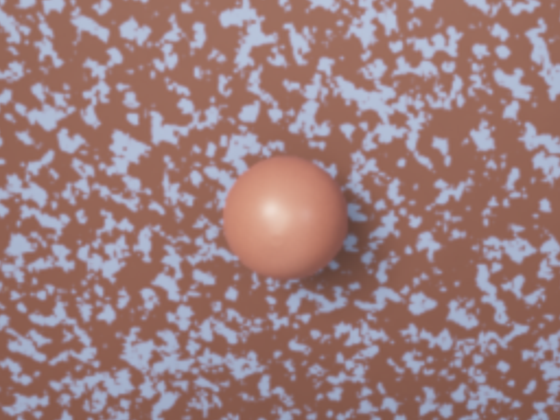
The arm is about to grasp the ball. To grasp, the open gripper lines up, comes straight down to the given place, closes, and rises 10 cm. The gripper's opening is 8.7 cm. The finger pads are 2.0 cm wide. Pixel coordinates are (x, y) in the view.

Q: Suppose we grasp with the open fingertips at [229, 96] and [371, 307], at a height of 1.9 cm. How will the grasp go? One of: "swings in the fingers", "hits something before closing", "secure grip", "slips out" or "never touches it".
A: secure grip
